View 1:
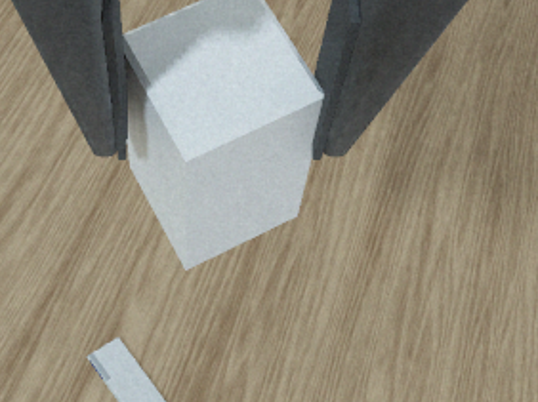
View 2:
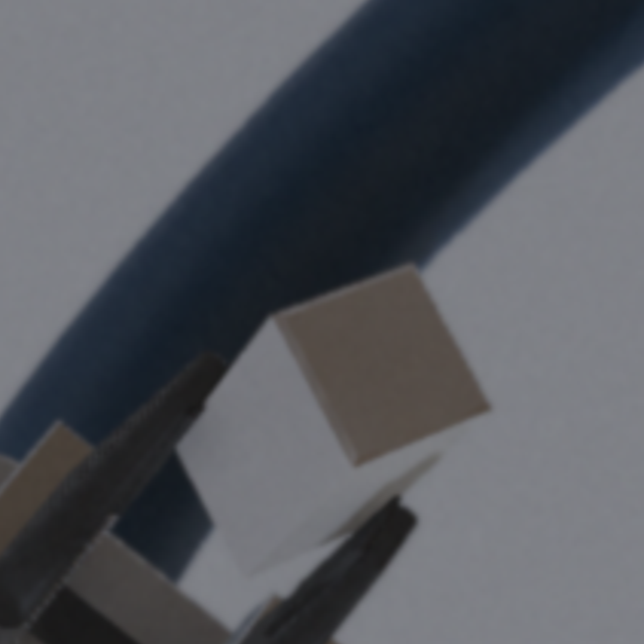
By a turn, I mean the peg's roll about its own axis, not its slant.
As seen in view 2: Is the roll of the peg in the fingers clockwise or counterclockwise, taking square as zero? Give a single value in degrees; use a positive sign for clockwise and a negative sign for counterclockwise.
+27
